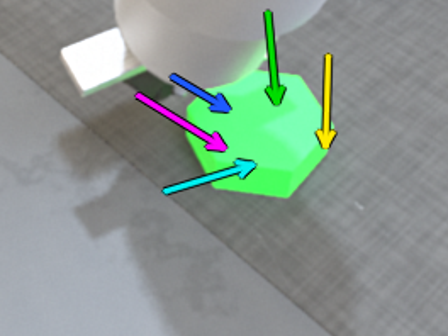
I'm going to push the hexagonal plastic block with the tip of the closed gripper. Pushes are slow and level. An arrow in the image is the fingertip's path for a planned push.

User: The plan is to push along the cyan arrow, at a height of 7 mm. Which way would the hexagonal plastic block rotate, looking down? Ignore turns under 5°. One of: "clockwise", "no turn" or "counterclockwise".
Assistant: counterclockwise
